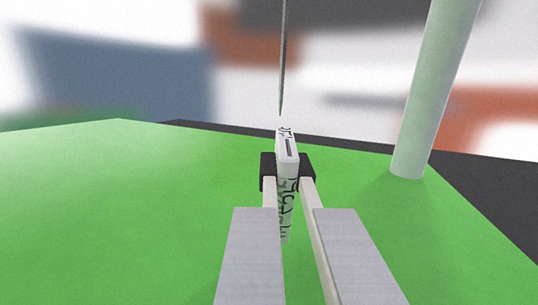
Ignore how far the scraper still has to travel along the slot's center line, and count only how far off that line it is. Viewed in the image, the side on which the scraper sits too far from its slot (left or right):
Left

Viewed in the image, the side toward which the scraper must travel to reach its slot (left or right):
Right

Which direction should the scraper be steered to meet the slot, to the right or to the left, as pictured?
It should be steered to the right.
